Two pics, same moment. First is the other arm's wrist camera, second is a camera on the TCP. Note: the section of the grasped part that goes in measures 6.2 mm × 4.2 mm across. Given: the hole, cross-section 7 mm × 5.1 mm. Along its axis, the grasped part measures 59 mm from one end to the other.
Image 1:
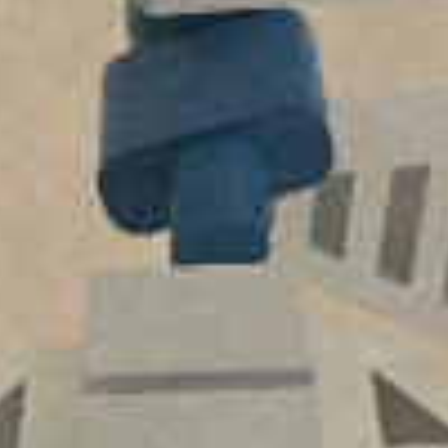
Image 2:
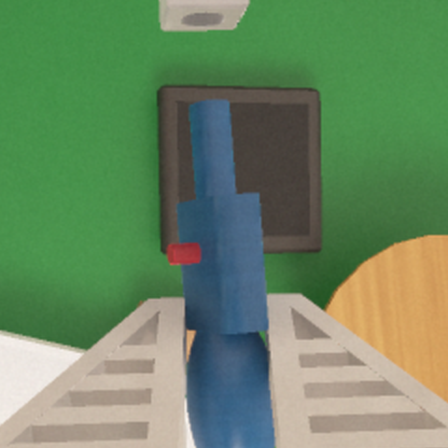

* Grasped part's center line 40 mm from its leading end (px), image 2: [233, 425]
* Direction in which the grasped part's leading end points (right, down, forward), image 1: [0.01, 0.53, -0.85]
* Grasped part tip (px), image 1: [220, 256]
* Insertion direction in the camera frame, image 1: [0.00, 0.50, -0.87]
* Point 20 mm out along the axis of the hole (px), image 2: [209, 183]

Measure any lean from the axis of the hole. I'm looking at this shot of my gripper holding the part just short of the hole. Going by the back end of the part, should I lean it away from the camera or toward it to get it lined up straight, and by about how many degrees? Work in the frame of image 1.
Away from the camera, 2.0°

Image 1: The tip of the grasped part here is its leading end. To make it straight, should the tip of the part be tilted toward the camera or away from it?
The tip should be tilted 2.0° toward the camera.

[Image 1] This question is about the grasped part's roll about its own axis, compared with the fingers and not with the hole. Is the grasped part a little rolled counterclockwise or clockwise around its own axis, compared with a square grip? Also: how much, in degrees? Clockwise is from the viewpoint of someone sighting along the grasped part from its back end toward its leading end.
Clockwise, 23.3°
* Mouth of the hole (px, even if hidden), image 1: [196, 339]
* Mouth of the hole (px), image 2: [203, 20]

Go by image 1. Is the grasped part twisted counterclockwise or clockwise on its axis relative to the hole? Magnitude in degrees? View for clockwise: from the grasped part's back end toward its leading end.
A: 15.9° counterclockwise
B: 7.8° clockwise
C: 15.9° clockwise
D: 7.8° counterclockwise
C
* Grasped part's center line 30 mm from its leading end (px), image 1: [209, 57]
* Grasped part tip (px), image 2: [208, 103]
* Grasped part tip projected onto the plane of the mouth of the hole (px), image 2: [205, 16]
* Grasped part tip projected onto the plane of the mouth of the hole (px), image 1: [224, 337]
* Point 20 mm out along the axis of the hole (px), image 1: [191, 192]
